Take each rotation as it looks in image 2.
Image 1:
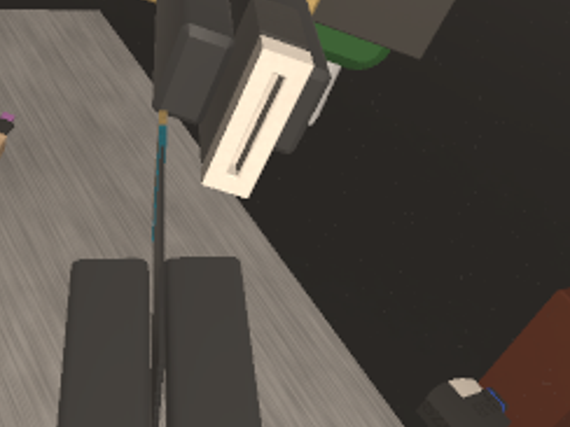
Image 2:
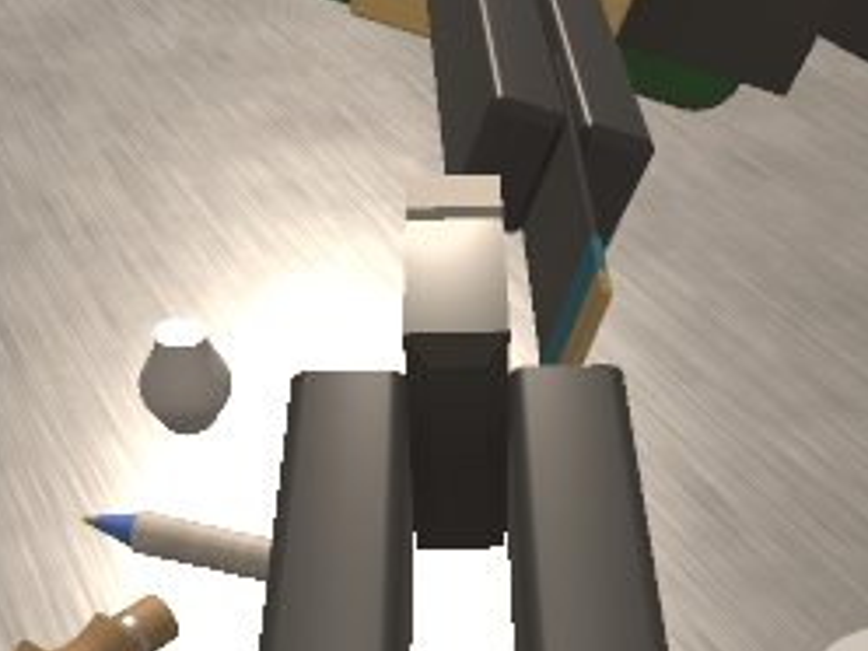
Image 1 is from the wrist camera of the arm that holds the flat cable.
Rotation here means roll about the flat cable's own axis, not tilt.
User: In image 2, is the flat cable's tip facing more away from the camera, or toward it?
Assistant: toward
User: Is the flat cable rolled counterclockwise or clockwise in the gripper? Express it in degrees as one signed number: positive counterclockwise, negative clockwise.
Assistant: 4
